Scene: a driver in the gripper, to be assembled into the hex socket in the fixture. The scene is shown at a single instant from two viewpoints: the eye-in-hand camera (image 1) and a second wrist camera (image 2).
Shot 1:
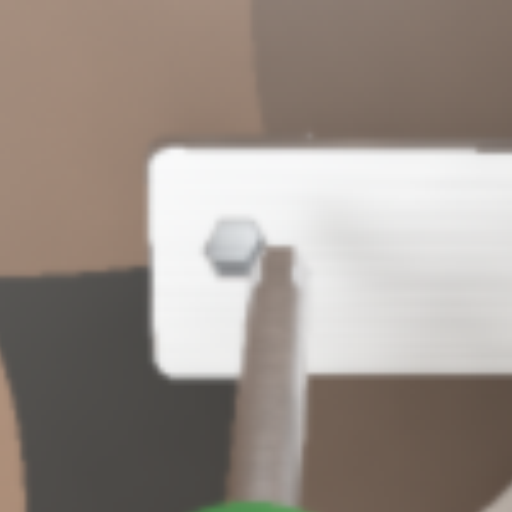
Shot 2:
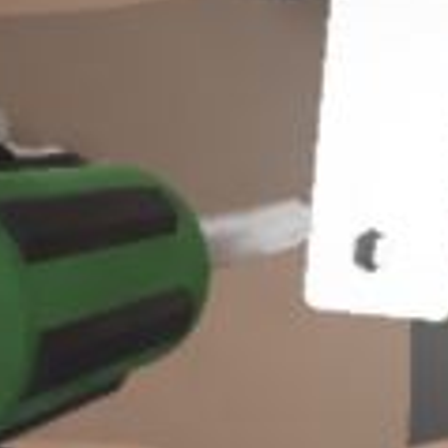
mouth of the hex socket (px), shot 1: (236, 250)
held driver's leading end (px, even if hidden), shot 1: (280, 270)
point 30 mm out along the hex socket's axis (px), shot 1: (259, 307)
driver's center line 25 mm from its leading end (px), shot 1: (273, 370)
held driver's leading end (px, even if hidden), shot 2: (296, 221)
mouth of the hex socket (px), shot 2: (370, 250)
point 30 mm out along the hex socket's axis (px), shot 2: (289, 239)
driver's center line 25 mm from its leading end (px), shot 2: (246, 234)
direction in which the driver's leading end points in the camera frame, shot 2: [0.19, -0.11, 0.98]
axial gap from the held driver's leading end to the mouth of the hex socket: 23 mm
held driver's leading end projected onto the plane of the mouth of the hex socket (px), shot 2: (358, 232)
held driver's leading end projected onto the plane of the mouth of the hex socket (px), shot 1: (261, 229)

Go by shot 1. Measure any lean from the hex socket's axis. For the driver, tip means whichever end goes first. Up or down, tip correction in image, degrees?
Down 13°

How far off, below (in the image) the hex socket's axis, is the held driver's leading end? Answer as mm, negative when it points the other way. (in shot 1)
-3

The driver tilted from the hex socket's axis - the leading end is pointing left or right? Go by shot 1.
right

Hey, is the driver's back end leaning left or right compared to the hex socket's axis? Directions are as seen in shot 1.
left

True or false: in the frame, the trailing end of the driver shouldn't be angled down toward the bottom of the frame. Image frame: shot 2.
True

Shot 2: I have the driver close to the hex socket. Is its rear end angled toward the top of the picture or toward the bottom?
Bottom
